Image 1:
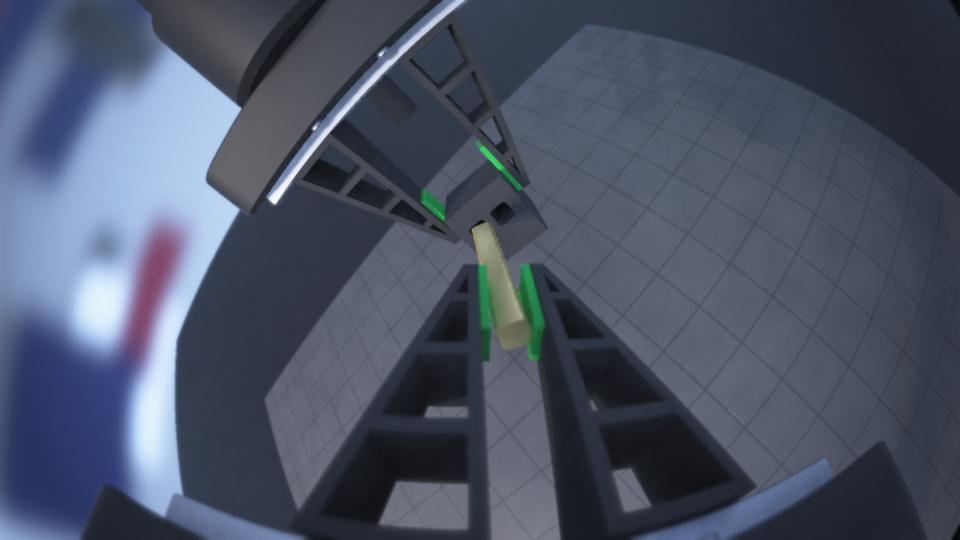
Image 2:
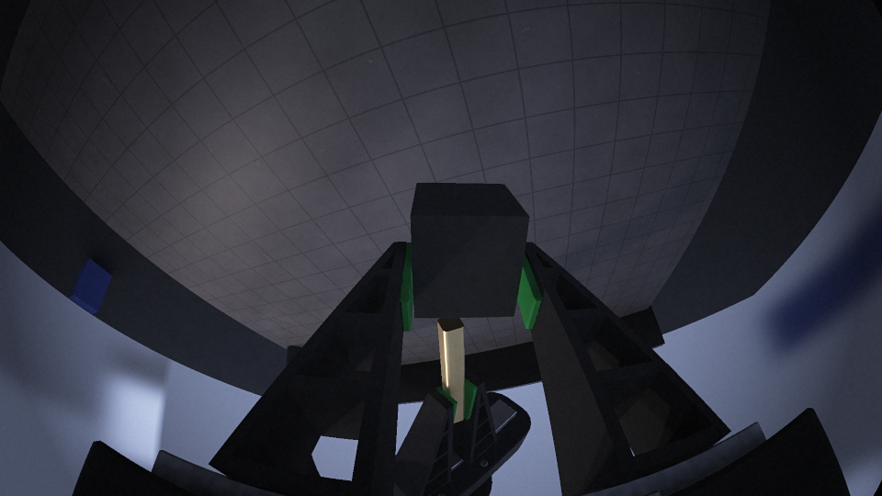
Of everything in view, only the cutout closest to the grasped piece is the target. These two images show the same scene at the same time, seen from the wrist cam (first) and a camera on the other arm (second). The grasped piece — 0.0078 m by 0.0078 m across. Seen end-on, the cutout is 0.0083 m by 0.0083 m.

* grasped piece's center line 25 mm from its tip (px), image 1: (493, 263)
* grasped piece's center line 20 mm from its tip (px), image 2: (452, 361)
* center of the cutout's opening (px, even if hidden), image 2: (442, 294)
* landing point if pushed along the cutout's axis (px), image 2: (451, 299)
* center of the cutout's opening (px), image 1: (481, 231)
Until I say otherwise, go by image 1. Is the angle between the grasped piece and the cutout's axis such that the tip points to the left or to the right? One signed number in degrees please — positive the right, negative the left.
-3
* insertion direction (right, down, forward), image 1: [-0.04, -0.53, 0.85]
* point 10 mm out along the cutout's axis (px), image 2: (441, 317)
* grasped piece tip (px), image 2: (450, 322)
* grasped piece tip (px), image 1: (484, 233)
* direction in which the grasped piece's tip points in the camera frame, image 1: [-0.09, -0.49, 0.87]
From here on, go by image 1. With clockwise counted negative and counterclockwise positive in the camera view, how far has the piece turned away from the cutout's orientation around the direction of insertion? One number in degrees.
-20°
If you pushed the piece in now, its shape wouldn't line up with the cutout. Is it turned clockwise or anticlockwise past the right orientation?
It's turned clockwise past it.
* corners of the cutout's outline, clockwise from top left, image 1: (467, 230), (482, 218), (495, 231), (480, 243)
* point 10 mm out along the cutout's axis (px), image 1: (482, 242)
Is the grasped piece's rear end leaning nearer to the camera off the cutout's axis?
yes
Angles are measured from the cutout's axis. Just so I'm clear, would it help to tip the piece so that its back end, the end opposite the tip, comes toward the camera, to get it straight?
No
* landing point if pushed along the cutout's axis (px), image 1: (482, 222)
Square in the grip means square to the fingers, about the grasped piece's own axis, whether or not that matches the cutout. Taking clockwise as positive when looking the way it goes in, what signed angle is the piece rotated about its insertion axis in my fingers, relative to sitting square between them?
-22°
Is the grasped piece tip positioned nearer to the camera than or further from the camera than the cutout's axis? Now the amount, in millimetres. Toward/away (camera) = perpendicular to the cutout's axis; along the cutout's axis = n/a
3.9 mm nearer
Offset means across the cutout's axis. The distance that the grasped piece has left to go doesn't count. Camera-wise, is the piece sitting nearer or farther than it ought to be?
nearer
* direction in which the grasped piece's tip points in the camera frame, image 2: [-0.07, -0.89, -0.45]
